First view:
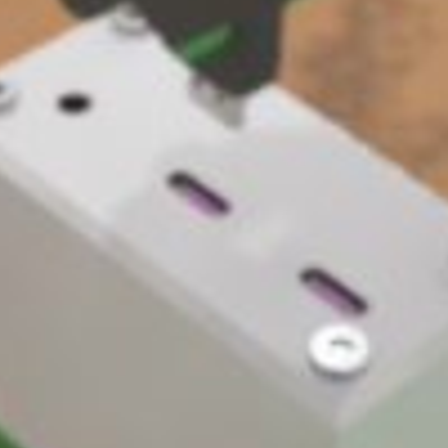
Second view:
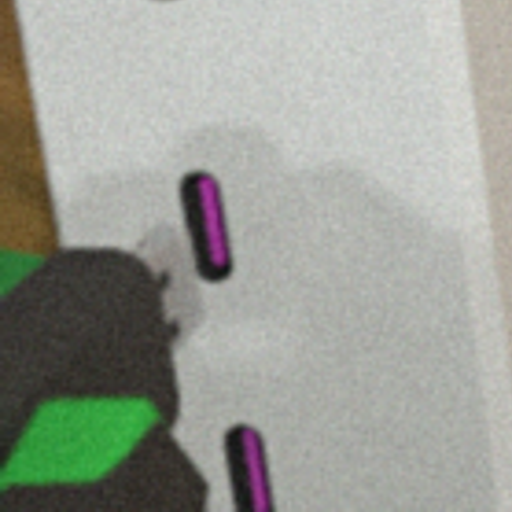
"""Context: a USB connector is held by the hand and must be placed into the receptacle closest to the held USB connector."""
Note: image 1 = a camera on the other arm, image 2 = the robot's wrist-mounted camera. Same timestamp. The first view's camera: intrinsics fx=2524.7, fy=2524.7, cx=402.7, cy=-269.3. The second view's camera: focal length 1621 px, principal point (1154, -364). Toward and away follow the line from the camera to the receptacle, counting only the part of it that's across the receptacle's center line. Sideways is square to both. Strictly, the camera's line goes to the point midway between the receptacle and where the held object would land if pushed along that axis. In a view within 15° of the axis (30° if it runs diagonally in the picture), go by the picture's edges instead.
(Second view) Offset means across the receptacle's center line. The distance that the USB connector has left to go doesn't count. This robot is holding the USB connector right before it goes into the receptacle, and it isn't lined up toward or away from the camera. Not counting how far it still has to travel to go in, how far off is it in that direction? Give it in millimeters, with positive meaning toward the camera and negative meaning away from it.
+3.6 mm
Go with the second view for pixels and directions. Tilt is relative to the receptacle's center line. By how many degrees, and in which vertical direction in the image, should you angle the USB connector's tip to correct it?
2° down
